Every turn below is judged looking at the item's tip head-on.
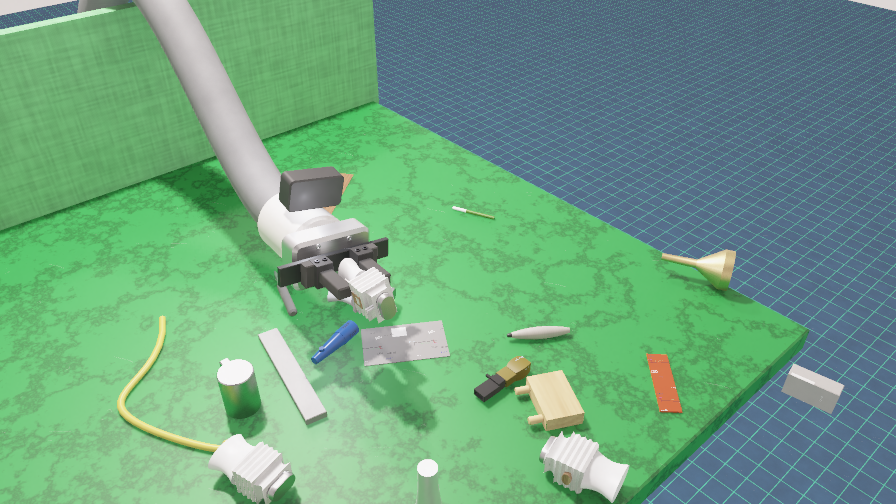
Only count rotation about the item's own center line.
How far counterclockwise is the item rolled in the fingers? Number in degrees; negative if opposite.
15.7
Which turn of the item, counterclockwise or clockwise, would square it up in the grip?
Clockwise
